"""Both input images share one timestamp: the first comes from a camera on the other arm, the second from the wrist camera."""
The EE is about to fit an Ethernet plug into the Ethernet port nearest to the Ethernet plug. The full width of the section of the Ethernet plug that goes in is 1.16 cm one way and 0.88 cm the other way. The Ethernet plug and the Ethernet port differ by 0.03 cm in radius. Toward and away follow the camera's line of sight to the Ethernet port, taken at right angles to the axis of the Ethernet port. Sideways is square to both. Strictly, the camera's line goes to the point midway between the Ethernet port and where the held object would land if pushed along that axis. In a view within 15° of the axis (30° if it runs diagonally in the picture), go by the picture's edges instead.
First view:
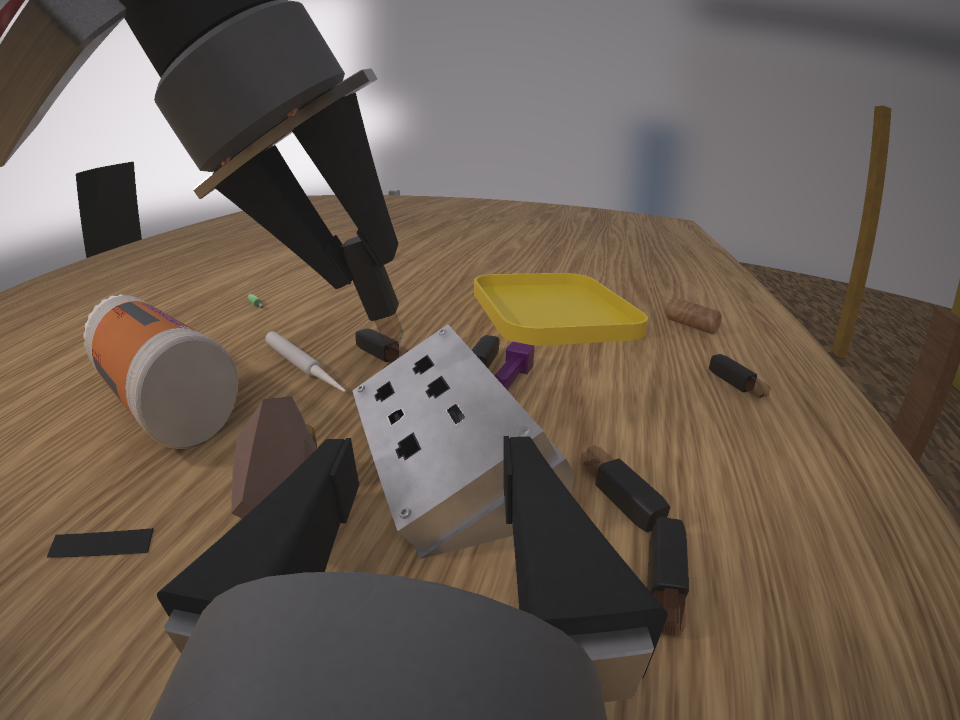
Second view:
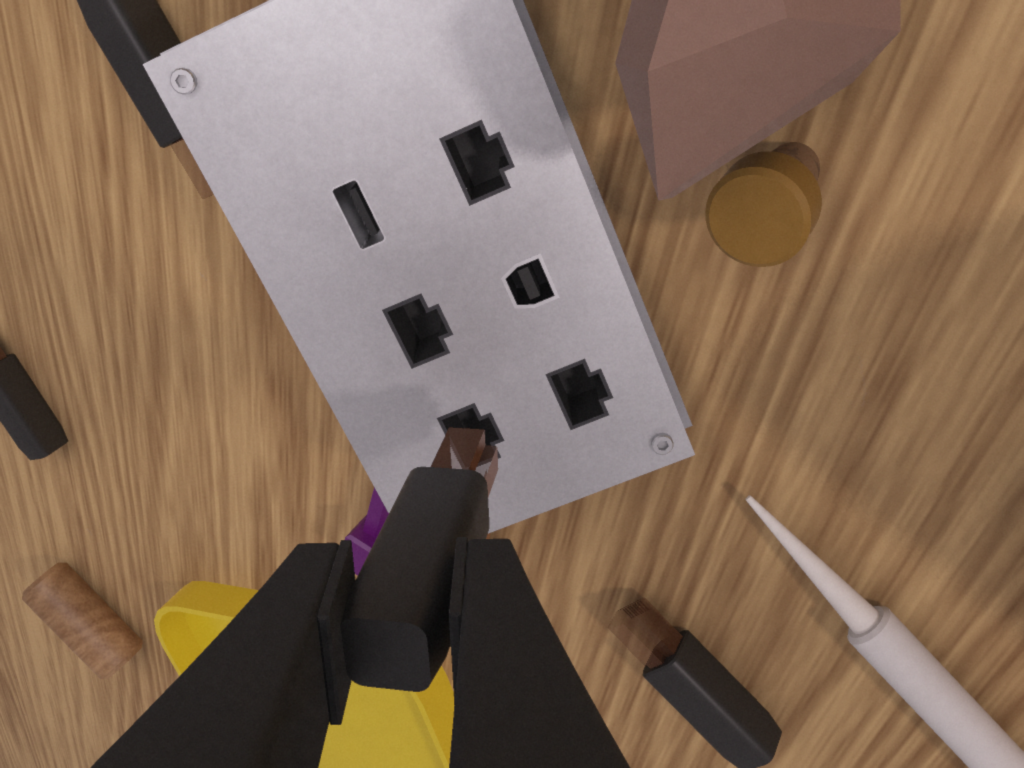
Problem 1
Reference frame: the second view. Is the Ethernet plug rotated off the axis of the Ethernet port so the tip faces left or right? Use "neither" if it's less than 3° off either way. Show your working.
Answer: Tip at (468, 455)
50 mm back along its center line: (390, 642)
If it were straight, that would be at (453, 617)
The difference has a component of 61.3 px left
At about 7.32 px/mm, that's 61.3 / 7.32 = 8.4 mm
Its tail end leans asin(8.4 / 50) = 10° that way, so its tip points right
Answer: right

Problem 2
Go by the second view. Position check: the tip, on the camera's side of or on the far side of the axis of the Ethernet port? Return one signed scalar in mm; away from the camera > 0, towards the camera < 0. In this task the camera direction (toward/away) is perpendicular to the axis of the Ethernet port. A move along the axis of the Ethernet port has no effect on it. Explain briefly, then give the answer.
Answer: The second view: tip at (468, 455), Ethernet port at (469, 437)
The first view: tip at (395, 339), Ethernet port at (424, 364)
Let g be the gap along the axis, d the offset away from the second view's camera, and s the offset to the right in the second view
s ≈ 0.2 mm
In the second view it looks 3.2 mm out along the axis: 0.42 g + 0.91 d = 3.2
In the first view it looks 17.9 mm out along the axis: 0.87 g + 0.42 d + 0.25 s = 17.9
Solving: g = 24.2 mm, d = -7.7 mm
Answer: -7.7

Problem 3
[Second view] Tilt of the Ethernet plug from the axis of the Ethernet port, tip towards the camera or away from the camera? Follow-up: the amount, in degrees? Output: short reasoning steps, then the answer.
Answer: Tip at (468, 455)
50 mm back along its center line: (390, 642)
If it were straight, that would be at (453, 617)
The difference has a component of 34.6 px away from the camera
At about 6.08 px/mm, that's 34.6 / 6.08 = 5.7 mm
Its tail end leans asin(5.7 / 50) = 7° that way, so its tip points towards the camera
Answer: 7° towards

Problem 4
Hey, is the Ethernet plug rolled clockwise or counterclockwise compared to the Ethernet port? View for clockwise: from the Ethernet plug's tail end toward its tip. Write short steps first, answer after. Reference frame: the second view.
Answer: Across its tip, its midline runs from (445, 453) to (492, 456)
Matched to the Ethernet port, that would run from (447, 461) to (490, 448)
So it's rolled about 22° clockwise
Answer: clockwise
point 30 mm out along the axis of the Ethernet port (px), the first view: (393, 320)
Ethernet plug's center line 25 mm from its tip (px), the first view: (377, 293)
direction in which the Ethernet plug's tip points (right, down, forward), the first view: [0.28, 0.82, 0.49]
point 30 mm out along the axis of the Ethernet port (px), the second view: (462, 508)
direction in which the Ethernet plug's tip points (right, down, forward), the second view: [0.18, -0.45, 0.87]
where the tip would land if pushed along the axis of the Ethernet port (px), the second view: (473, 403)
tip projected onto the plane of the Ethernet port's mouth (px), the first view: (421, 374)

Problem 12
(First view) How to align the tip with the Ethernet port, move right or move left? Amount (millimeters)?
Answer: 4.2 mm right

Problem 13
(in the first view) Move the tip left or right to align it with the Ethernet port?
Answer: right
